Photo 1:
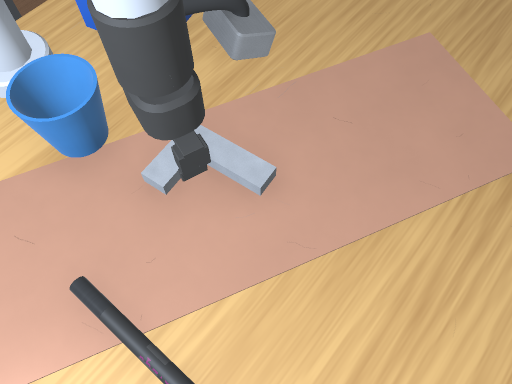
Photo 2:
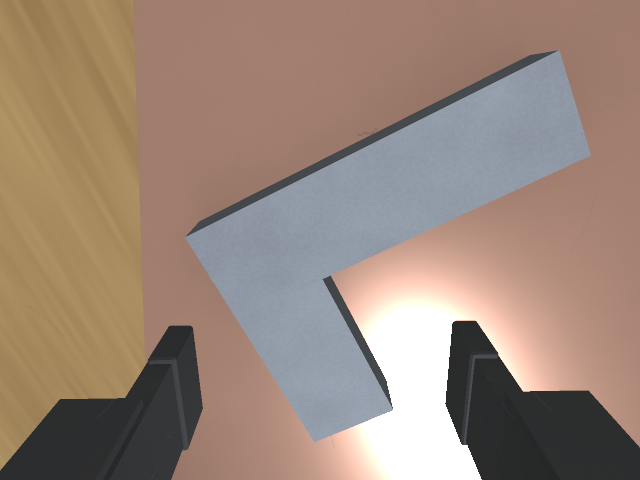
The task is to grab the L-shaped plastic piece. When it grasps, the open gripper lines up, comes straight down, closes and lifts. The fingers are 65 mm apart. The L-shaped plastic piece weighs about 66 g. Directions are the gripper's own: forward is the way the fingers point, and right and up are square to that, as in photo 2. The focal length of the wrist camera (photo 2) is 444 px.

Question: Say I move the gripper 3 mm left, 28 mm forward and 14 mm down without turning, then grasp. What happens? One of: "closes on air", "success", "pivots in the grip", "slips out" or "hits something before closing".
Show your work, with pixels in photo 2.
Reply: Open fingertips: (214, 353) and (410, 349)
Their height above the table: 7 mm
Way in: clear.
The fingers overlap it by 9 mm from their tips.
Width at the pads: 41 mm
Once gripped, the pads press on it head-on.
Weight: about 66 g
Center of mass: (357, 247), 39 mm horizontally from the middle of where it's gripped
The pads can hold that.
Answer: success

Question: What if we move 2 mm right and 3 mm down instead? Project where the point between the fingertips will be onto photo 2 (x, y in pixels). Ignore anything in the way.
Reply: (332, 377)

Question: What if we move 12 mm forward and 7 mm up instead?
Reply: (322, 319)
